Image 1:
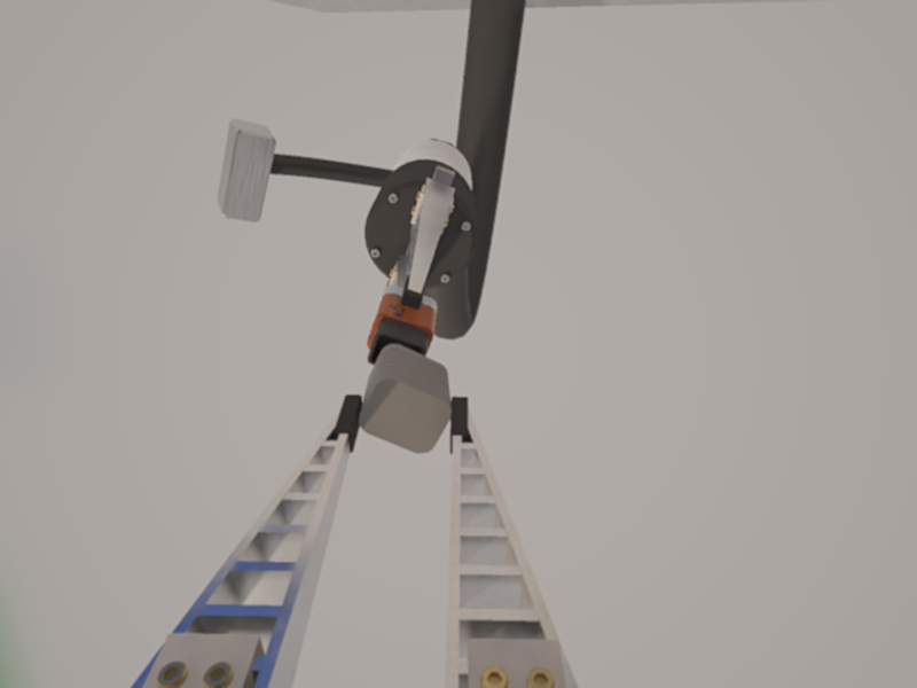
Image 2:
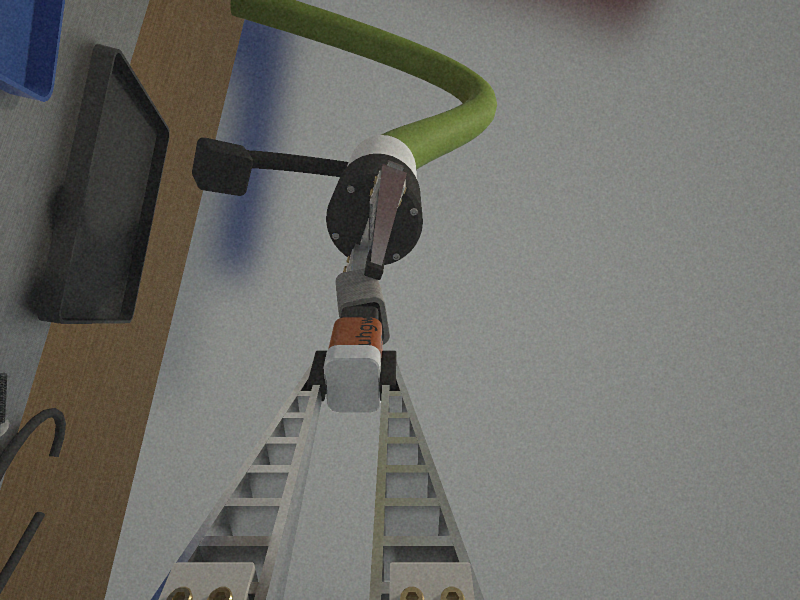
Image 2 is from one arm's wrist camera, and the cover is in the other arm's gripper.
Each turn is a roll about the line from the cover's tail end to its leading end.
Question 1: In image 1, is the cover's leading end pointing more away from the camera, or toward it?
Away
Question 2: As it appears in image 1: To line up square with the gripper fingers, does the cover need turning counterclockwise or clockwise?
Counterclockwise
